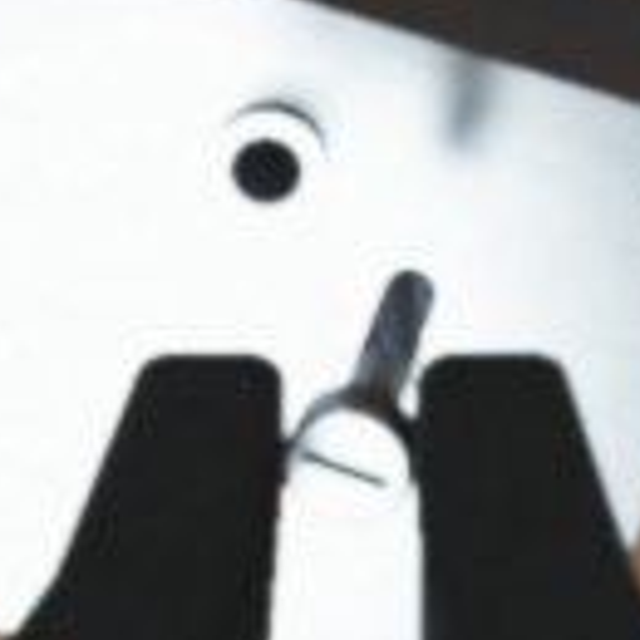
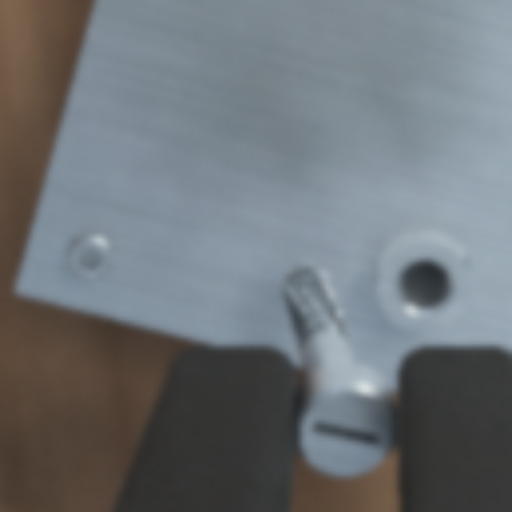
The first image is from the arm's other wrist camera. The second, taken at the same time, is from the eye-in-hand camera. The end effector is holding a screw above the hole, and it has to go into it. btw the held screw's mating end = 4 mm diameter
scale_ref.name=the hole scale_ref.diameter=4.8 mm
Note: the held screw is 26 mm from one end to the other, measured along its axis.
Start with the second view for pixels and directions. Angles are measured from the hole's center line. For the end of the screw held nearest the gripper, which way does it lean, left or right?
right
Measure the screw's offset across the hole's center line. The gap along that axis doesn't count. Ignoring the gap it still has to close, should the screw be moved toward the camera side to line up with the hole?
No
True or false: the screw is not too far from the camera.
True
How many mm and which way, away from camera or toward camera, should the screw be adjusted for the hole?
5.7 mm away from the camera.
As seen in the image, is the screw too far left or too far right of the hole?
Too far left
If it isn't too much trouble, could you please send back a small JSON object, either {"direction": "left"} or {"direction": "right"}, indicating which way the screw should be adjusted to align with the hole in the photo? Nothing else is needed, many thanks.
{"direction": "right"}
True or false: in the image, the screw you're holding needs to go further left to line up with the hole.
False
